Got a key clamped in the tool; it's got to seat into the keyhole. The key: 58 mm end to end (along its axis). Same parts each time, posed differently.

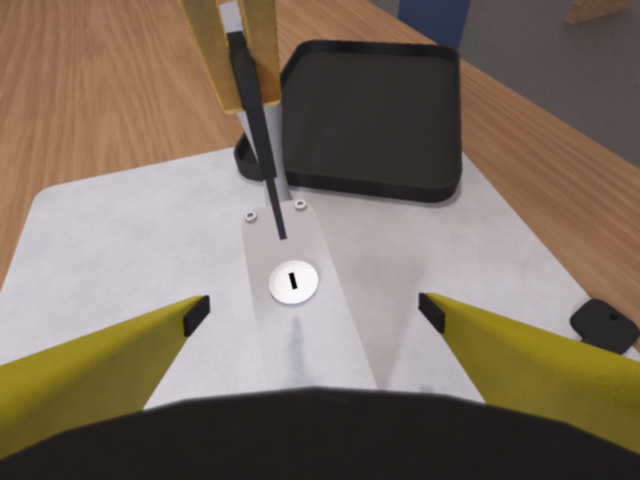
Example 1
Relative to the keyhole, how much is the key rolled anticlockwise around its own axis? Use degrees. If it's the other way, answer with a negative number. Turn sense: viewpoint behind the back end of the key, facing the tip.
0
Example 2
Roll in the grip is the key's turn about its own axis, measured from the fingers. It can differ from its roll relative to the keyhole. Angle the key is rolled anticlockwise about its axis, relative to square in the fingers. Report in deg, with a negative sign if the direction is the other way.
0
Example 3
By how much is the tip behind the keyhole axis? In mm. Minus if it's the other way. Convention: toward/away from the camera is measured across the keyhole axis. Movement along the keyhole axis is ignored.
0.0
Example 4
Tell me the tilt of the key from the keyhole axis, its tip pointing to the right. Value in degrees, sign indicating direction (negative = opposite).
0
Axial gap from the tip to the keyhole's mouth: 29.0 mm

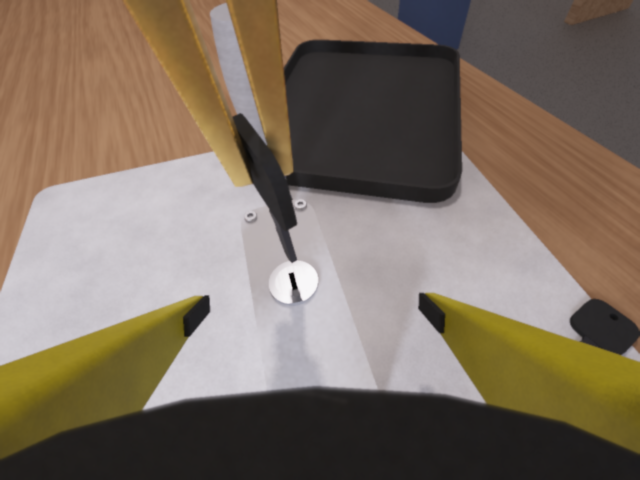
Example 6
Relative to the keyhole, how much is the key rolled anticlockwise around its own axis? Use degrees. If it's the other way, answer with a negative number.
+16
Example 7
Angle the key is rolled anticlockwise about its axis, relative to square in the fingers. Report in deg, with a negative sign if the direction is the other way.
+16
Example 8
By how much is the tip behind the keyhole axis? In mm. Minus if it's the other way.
+2.3
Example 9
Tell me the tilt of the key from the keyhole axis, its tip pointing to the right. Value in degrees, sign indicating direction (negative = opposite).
+3
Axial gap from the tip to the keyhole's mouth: 12.7 mm

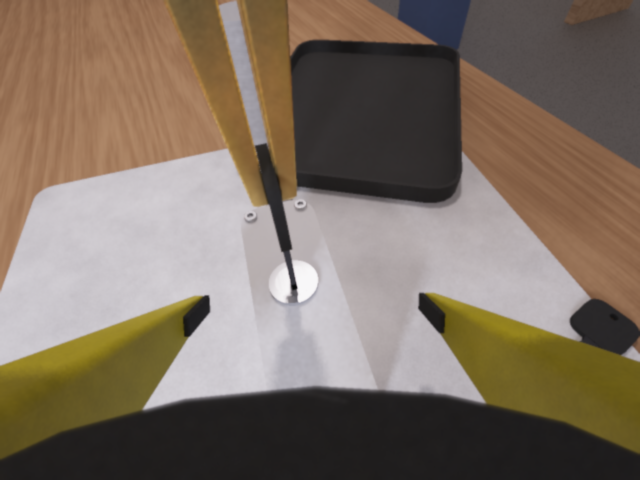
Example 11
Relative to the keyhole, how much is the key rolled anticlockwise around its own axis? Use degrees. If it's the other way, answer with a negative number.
0
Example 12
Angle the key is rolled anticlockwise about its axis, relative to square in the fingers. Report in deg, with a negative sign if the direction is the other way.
-1
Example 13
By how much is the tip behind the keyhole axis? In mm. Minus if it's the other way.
+0.1
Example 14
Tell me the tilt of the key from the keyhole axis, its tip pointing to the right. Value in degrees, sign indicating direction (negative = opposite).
0
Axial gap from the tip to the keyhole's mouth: 0.9 mm

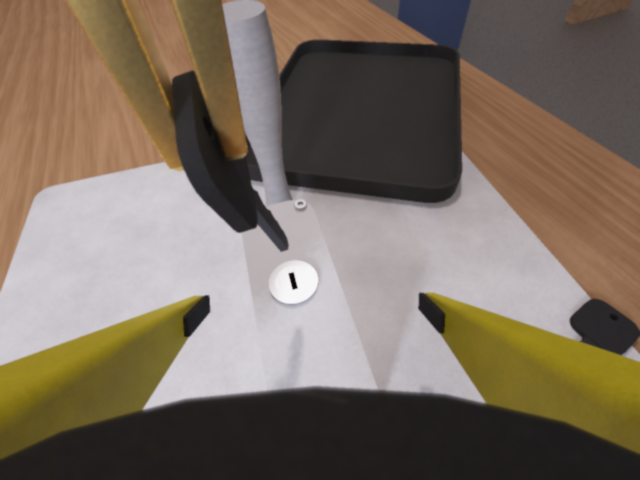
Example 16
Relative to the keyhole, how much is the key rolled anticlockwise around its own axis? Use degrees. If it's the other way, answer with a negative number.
-3
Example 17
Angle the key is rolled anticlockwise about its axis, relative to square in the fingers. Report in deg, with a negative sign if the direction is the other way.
-2
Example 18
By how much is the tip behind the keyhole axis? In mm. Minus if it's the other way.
-3.8
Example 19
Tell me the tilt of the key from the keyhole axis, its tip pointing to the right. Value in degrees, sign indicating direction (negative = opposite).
+11
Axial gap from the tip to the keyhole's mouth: 30.0 mm

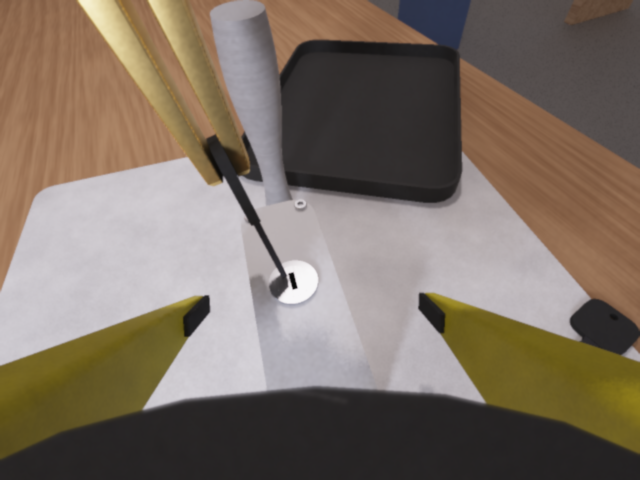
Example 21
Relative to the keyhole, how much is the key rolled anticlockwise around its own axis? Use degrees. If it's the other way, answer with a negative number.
+10
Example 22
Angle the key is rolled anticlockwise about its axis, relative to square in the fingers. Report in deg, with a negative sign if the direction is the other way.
+10
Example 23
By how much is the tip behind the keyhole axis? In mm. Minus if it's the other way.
+2.9
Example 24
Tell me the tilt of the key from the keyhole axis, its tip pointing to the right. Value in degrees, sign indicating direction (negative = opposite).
+10
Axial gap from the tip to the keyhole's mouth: 0.8 mm

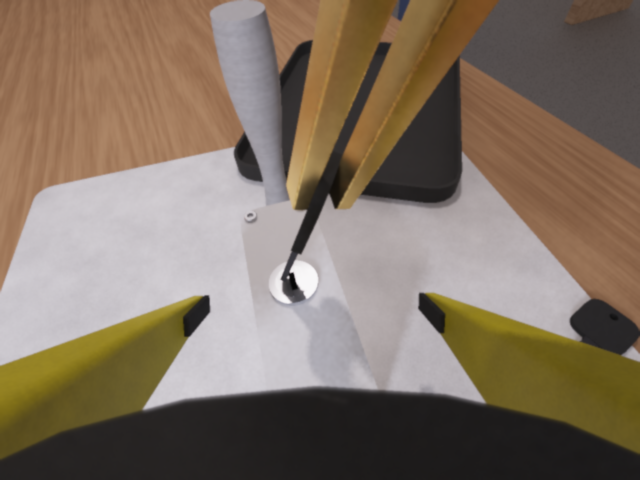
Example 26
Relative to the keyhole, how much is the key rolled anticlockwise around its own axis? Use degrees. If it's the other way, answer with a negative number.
-30
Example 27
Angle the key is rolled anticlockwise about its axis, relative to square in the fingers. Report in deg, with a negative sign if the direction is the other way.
-30
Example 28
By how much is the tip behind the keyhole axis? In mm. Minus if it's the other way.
+2.0
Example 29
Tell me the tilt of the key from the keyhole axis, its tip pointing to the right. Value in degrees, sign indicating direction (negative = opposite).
-18
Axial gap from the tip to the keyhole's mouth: 1.9 mm

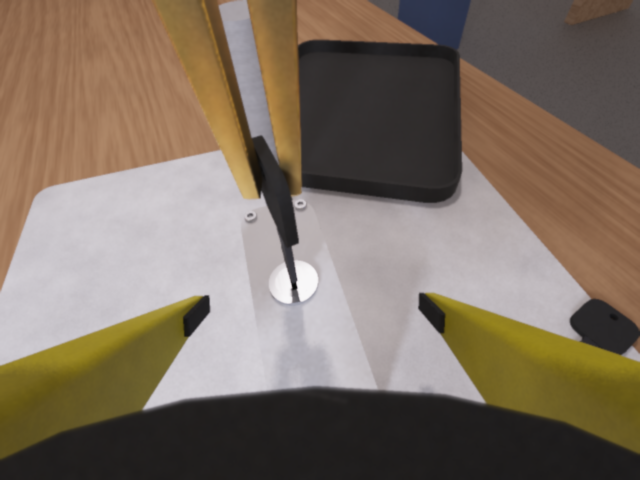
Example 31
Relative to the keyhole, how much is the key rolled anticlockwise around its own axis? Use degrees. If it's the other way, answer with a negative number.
+8
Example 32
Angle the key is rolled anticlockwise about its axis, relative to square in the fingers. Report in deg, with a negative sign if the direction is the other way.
+20
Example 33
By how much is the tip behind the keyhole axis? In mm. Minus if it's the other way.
-1.6
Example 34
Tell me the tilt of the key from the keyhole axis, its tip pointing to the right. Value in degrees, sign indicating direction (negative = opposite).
0
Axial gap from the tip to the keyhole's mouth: 4.8 mm

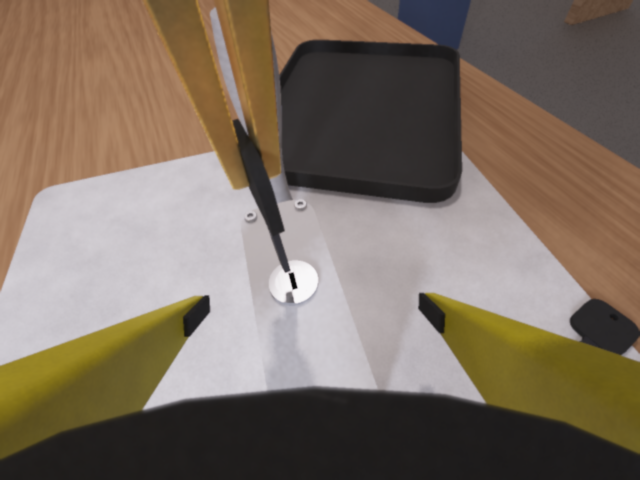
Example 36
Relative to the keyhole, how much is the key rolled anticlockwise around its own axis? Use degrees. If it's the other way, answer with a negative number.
+10
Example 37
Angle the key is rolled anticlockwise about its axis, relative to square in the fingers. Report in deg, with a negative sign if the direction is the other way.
0
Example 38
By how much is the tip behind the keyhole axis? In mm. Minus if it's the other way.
-0.1
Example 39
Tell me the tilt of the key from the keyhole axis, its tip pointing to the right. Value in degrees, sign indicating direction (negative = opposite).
+2
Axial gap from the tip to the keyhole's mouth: 10.4 mm
